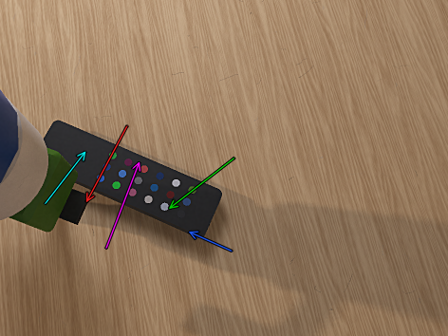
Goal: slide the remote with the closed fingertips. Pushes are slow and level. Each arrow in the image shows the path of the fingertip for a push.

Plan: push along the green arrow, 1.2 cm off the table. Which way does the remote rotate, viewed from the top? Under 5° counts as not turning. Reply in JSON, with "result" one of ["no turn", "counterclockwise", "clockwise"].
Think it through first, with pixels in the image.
The push goes from [234, 158] to [169, 207].
In the image, it goes mostly left.
The center of mass is at [128, 178].
The push's line passes below the center of mass.
Pushing left, below the center of mass, turns it clockwise.
Answer: {"result": "clockwise"}
